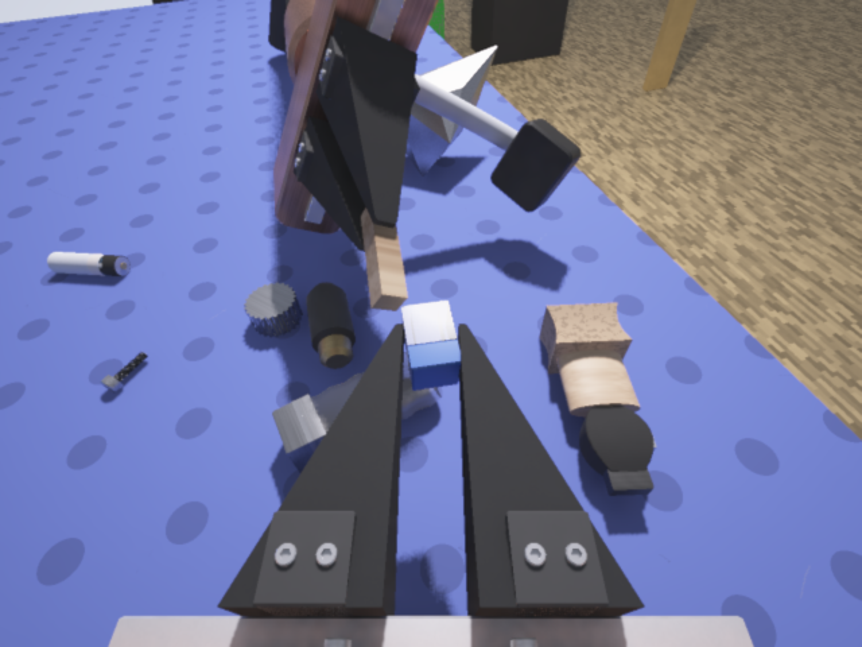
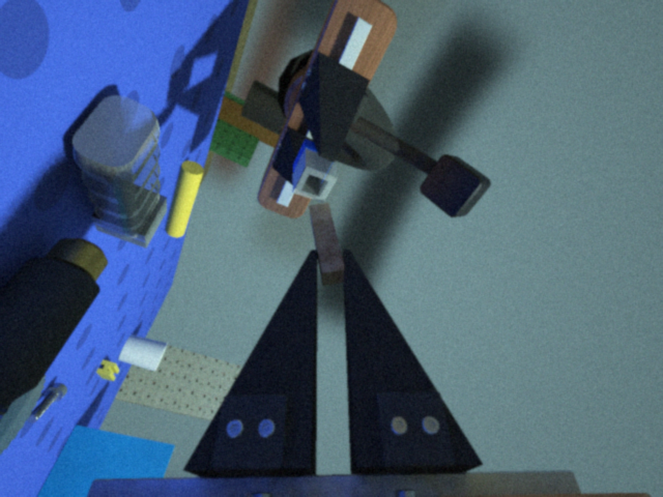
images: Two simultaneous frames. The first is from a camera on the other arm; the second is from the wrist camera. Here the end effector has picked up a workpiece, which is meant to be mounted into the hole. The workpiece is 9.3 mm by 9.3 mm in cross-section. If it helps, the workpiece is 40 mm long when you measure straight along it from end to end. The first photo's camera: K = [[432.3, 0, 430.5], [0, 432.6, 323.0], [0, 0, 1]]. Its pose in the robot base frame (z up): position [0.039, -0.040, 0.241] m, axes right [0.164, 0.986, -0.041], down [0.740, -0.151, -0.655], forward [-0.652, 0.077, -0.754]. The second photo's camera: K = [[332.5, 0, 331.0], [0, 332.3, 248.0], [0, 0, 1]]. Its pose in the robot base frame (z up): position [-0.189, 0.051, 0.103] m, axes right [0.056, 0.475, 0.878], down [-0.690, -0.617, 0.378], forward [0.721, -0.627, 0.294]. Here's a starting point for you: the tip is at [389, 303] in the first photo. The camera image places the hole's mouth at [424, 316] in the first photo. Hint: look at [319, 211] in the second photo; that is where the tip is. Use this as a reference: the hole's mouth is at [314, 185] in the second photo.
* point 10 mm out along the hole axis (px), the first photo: [419, 293]
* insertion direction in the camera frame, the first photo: [0.17, 0.82, -0.55]
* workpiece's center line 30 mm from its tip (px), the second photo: [329, 259]
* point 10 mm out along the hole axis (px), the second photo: [315, 199]
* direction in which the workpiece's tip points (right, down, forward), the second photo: [-0.17, -0.76, 0.63]
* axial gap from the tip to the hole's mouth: 1.8 mm
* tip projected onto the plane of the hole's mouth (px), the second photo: [319, 208]
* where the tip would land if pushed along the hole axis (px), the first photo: [390, 307]
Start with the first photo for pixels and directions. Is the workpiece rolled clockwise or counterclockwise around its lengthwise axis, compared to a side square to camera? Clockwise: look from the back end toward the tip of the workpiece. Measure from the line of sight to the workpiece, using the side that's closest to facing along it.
counterclockwise
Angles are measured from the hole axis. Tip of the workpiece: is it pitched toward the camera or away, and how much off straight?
Away, 7°
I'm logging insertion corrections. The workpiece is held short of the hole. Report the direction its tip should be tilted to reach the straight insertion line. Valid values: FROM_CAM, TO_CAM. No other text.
TO_CAM
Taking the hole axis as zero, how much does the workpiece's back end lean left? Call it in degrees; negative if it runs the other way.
-1
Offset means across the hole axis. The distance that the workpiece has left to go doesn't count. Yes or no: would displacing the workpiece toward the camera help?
No
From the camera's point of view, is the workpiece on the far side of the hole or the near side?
The near side
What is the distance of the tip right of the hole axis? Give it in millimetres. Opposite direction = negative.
-10.9
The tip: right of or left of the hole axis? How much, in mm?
left, 10.9 mm
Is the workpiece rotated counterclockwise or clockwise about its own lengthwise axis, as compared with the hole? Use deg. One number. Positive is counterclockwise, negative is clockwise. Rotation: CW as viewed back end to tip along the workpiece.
27
